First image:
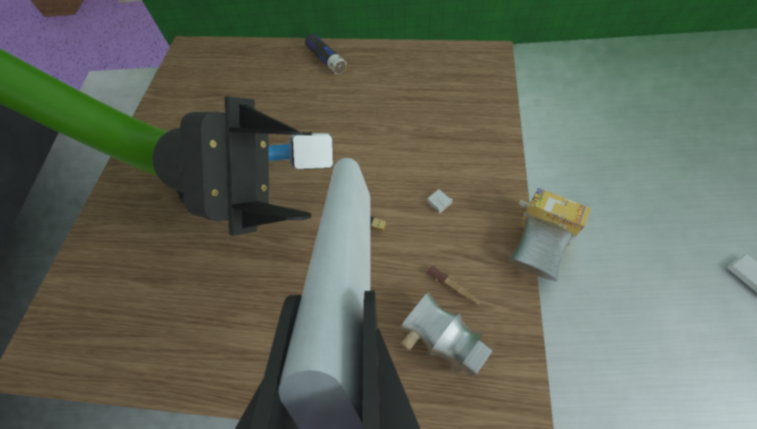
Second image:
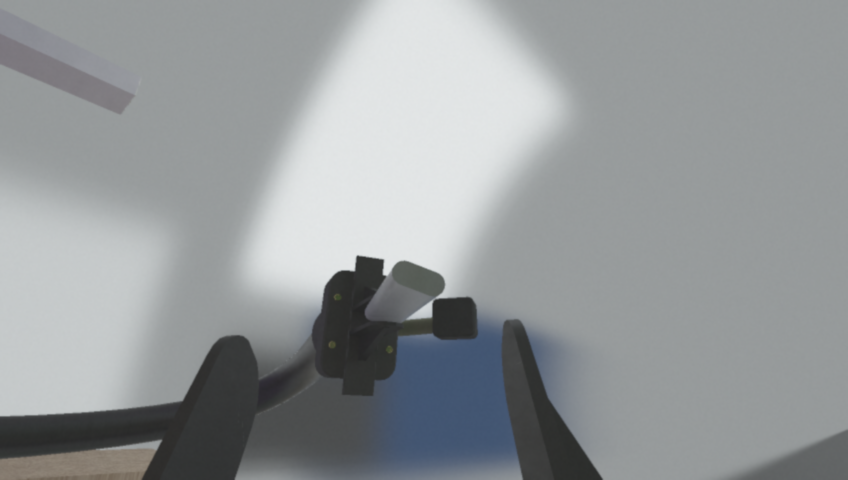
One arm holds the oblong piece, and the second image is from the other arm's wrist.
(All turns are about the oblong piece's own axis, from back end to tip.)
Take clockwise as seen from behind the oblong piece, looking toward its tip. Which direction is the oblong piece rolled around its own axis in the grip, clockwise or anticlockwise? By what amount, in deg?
Anticlockwise, 16°
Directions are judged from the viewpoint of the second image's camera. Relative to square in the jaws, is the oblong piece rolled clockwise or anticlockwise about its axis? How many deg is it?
Clockwise, 16°
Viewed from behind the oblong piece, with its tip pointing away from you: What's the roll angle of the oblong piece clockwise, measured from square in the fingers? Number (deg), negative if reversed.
-16
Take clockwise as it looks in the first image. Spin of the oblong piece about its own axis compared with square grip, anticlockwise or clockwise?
Anticlockwise
